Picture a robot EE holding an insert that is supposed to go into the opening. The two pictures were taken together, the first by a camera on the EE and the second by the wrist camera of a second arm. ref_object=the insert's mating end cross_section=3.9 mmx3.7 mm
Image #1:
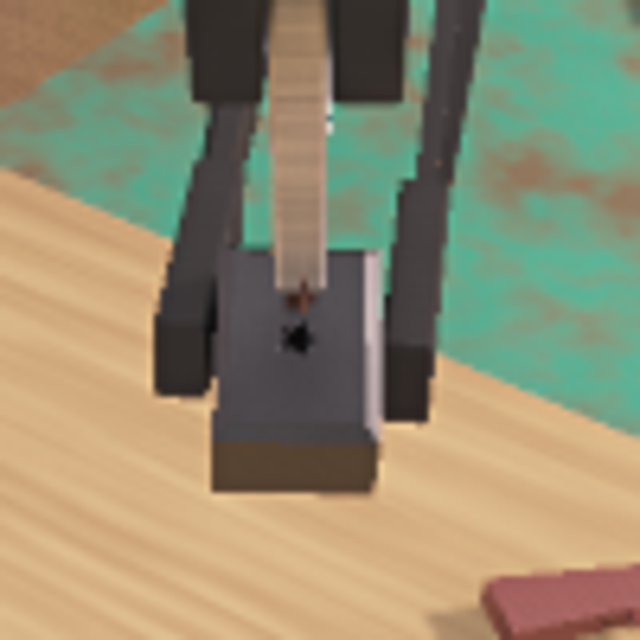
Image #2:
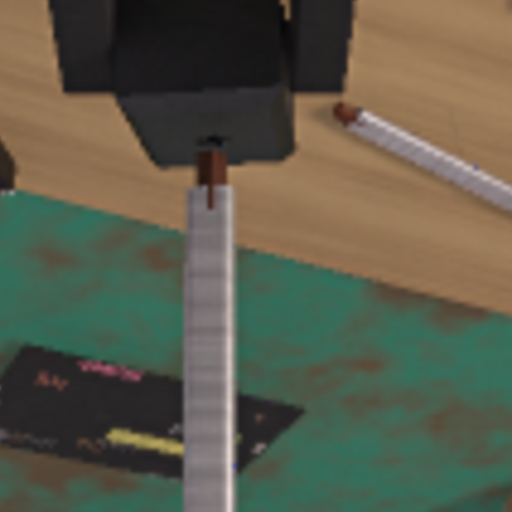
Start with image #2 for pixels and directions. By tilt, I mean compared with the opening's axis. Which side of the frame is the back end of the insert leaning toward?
Left

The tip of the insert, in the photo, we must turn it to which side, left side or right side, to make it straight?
left

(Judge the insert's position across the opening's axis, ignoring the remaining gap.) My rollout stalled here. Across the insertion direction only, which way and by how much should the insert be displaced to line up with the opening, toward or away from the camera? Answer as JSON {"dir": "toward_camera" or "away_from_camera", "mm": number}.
{"dir": "away_from_camera", "mm": 4}

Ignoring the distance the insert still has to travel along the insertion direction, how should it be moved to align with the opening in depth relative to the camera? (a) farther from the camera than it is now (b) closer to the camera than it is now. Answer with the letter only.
a
